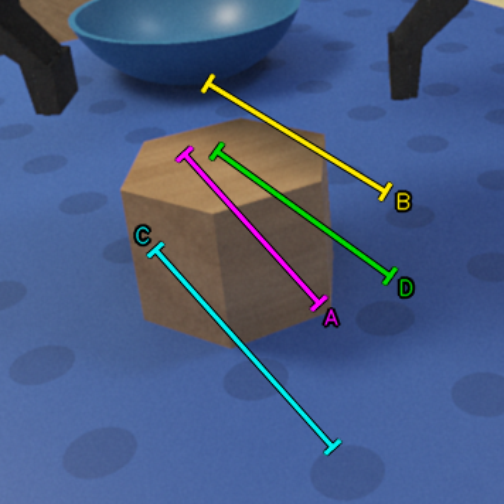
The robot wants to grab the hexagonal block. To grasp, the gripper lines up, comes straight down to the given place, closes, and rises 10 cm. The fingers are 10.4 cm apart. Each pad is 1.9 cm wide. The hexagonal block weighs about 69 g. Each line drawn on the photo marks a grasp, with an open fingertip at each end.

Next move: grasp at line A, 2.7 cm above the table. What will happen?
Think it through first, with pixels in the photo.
Open fingertips: (184, 154) and (318, 303)
Way in: clear.
The fingers overlap it by 1.6 cm from their tips.
Width at the pads: 5.4 cm
Once gripped, the pads press on it head-on.
Weight: about 69 g
Center of mass: (236, 225), 0.0 cm horizontally from the middle of where it's gripped
The pads can hold that.
Answer: It's held firmly, and lifts cleanly.
